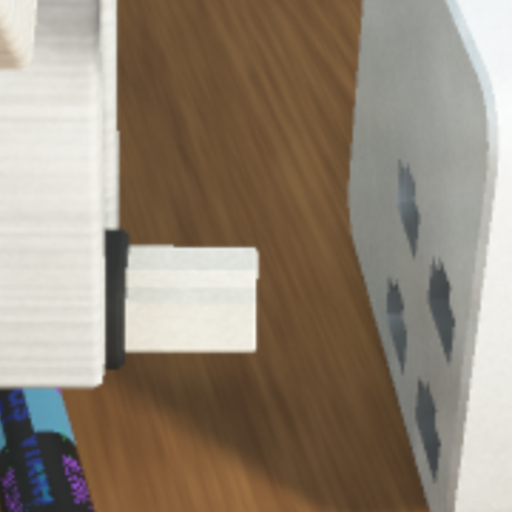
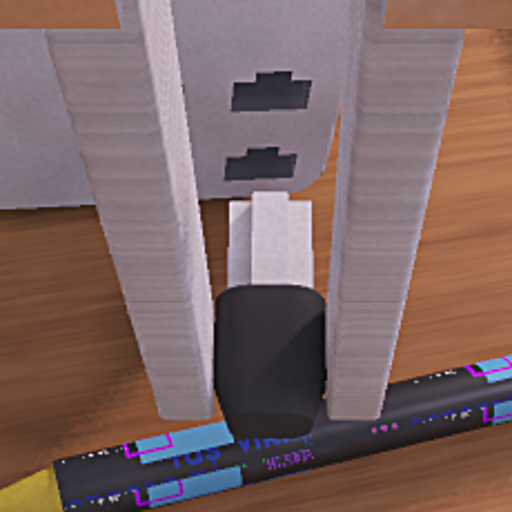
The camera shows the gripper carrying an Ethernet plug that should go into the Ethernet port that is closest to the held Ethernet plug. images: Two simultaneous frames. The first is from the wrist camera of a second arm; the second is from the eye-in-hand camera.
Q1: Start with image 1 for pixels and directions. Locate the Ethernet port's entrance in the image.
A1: (441, 310)

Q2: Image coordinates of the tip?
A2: (255, 298)

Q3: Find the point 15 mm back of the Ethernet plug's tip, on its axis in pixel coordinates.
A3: (126, 298)

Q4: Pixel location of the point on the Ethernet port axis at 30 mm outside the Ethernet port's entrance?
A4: (187, 328)

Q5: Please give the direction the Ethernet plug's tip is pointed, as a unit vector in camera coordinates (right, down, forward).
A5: [1.00, 0.02, 0.08]

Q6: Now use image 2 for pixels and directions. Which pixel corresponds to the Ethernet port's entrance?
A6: (270, 96)

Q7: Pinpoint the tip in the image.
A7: (271, 212)

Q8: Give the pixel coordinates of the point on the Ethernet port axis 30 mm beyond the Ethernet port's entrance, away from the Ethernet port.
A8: (297, 265)

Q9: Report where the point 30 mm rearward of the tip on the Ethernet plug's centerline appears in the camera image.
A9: (269, 405)

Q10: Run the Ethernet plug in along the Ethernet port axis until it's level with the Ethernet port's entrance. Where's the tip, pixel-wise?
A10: (253, 91)

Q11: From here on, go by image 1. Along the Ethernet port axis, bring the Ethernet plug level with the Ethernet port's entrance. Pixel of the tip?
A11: (436, 286)

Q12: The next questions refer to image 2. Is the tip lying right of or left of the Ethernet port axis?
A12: Left

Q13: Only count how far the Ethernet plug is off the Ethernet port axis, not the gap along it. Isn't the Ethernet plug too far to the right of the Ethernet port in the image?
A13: No

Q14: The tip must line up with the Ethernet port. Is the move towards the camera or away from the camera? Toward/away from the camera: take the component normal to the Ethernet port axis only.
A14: Away

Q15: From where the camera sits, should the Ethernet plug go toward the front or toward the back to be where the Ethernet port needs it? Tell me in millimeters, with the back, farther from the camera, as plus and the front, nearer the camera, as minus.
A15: +1.8 mm

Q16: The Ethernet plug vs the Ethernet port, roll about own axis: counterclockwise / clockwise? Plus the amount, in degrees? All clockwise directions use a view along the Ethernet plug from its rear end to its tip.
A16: Counterclockwise, 6.3°

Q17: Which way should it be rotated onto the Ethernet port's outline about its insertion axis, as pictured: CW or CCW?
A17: CW

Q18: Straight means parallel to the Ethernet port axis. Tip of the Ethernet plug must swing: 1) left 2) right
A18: 1

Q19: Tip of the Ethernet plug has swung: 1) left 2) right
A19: 2

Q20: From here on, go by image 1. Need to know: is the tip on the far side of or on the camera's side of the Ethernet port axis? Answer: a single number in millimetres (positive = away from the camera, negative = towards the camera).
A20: 1.3

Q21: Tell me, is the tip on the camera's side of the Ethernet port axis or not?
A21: No

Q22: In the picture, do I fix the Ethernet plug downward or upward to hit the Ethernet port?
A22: Fix it downward in the picture.
